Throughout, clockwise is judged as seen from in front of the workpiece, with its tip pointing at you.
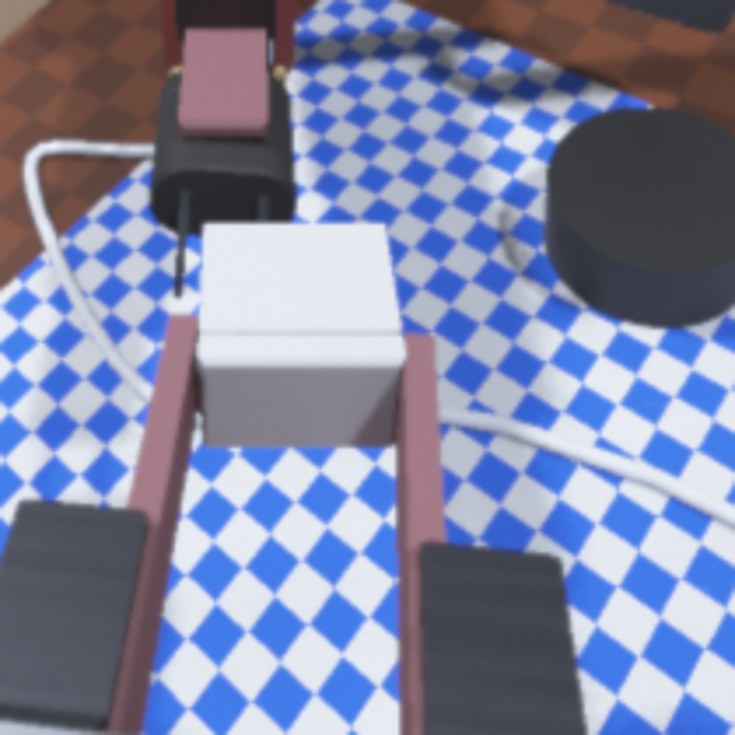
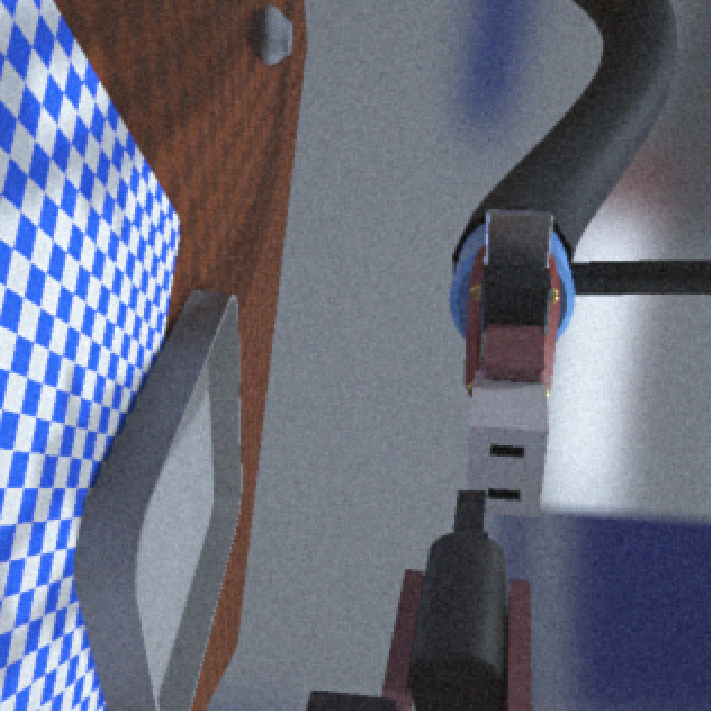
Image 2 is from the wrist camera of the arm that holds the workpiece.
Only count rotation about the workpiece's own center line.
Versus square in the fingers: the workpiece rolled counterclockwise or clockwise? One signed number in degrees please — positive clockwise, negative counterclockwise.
5
